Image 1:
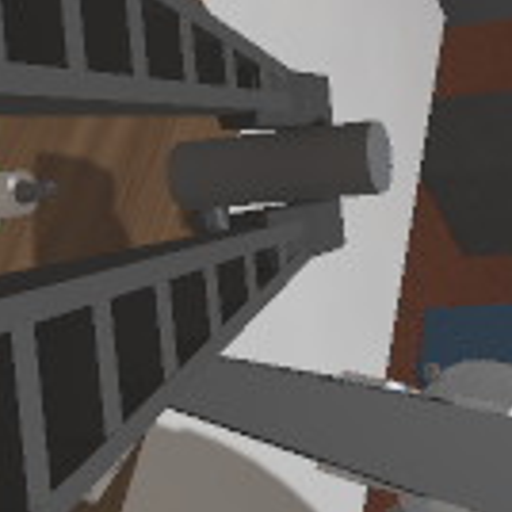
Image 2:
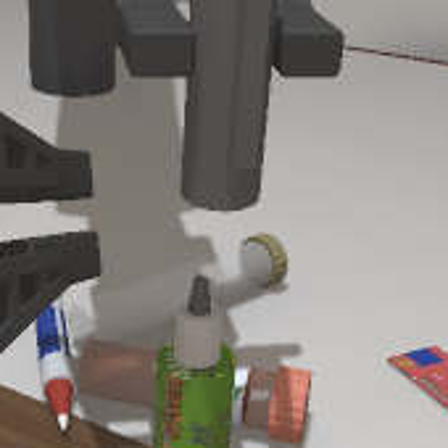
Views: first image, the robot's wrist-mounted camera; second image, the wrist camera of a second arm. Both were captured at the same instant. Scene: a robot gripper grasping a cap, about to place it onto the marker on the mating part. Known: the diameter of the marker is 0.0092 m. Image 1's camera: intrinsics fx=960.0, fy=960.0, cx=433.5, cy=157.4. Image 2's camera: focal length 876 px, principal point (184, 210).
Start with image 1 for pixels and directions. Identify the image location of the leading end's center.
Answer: (183, 176)

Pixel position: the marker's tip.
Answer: (52, 189)

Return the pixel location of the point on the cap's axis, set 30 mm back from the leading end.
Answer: (330, 161)

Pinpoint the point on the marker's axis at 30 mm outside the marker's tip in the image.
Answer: (191, 174)

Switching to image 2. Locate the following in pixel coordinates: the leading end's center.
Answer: (219, 195)

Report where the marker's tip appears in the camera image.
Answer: (201, 278)

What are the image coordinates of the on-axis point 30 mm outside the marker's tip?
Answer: (211, 125)

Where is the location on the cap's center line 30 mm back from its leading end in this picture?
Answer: (233, 15)

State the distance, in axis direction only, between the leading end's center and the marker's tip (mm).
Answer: 21.3 mm

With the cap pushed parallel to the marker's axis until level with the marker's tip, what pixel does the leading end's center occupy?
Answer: (212, 307)

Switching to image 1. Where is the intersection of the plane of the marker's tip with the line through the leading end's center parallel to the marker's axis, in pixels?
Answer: (90, 186)

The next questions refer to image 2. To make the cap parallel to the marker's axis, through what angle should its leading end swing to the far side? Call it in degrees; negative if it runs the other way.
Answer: -2.6

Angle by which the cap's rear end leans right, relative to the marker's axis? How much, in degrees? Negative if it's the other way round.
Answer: 0.2

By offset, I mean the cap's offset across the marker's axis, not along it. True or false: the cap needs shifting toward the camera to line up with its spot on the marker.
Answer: False

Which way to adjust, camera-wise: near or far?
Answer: Far.

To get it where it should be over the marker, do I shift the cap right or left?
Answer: left

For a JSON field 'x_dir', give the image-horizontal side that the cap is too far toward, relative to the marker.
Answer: right

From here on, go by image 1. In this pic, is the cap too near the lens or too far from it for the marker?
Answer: Too far
